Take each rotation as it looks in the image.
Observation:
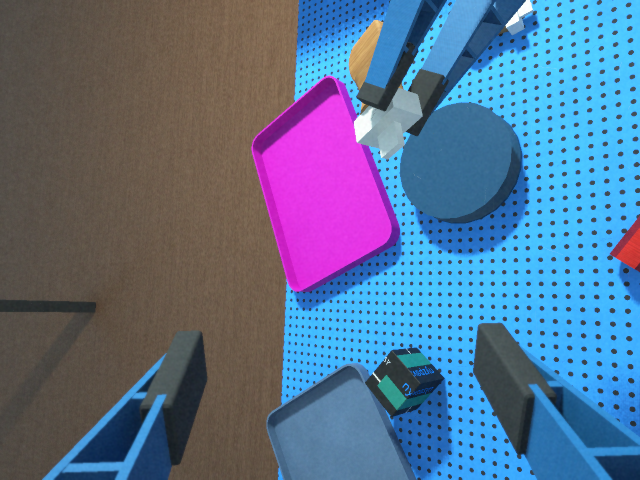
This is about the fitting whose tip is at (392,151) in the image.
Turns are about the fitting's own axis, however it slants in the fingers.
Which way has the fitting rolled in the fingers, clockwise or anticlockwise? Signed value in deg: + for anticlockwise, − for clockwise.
+19
